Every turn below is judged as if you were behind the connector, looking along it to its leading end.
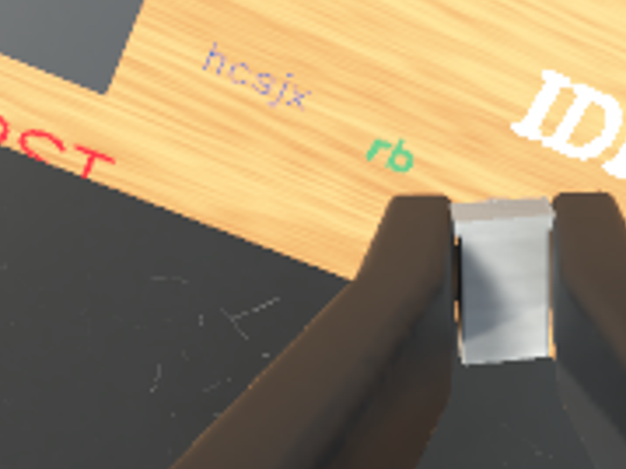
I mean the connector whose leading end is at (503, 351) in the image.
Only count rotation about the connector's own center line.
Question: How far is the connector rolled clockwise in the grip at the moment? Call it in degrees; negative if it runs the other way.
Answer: -9
